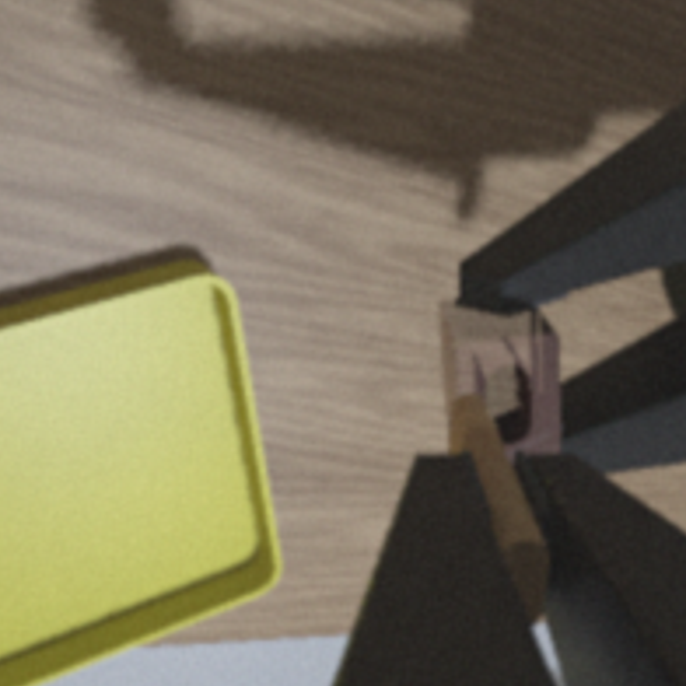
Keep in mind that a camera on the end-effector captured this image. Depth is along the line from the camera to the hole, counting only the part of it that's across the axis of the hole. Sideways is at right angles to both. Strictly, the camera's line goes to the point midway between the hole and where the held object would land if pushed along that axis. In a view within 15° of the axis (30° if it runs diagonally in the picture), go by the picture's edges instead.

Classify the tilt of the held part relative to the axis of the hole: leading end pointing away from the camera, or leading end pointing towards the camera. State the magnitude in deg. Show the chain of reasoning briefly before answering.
If it were straight, the held part would be seen about 27° from end-on
It's seen about 27° from end-on
Its tail end leans 27 - 27 = 0°
So: 0°
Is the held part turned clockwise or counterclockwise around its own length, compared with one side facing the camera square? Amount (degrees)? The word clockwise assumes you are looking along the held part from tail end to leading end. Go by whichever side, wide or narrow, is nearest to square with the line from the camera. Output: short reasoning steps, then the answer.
Across its leading end, its midline runs from [448, 430] to [484, 430]
Square to the camera, that would run from [449, 436] to [483, 424]
So it's rolled about 21° clockwise
So: 21° clockwise
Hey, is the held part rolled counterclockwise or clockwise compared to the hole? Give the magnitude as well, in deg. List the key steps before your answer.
Across its leading end, its midline runs from [448, 430] to [484, 430]
Matched to the hole, that would run from [448, 432] to [484, 428]
So it's rolled about 6° clockwise
So: 6° clockwise
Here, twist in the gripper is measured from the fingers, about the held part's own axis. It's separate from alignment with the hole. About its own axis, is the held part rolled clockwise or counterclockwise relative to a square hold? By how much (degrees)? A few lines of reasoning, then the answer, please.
Across its leading end, its midline runs from [448, 430] to [484, 430]
Square in the fingers, that would run from [448, 430] to [484, 430]
So it's rolled about 0°
So: 0°
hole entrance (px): [508, 405]
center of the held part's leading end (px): [466, 430]
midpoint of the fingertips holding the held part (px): [489, 489]
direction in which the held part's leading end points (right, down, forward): [0.01, -0.43, 0.90]
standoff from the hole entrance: 9.2 mm
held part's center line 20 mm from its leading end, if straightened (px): [488, 496]
